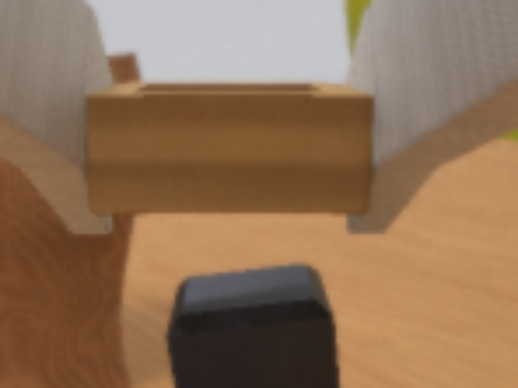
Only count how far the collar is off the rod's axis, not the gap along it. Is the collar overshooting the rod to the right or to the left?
left
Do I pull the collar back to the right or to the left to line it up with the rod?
right
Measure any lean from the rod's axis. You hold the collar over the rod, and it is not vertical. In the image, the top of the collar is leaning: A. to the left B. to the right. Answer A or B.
B
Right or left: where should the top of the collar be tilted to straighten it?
left
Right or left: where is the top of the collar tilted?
right
